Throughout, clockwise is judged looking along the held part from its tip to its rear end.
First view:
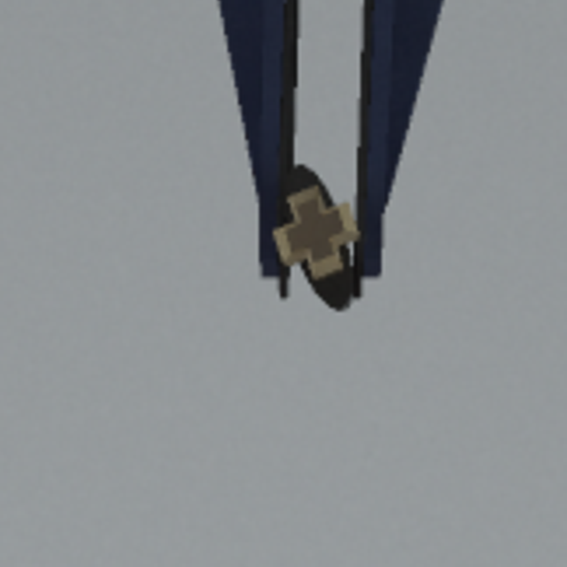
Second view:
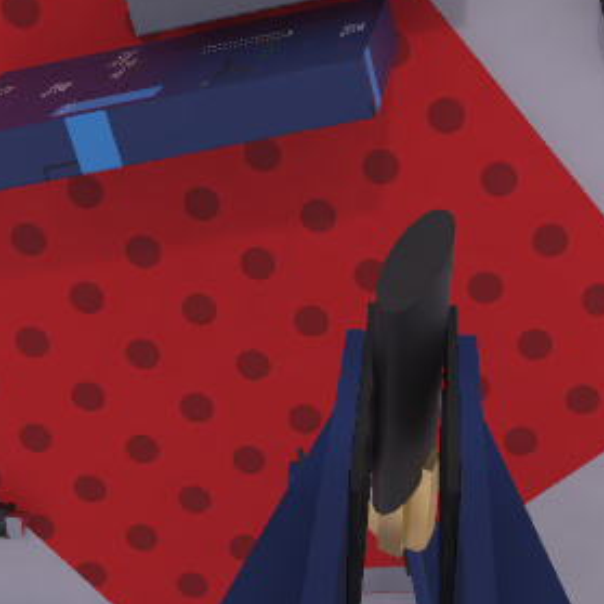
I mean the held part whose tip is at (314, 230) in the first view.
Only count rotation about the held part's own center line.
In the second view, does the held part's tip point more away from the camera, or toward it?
away
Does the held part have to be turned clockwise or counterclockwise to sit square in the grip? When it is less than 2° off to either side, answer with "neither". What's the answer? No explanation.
clockwise
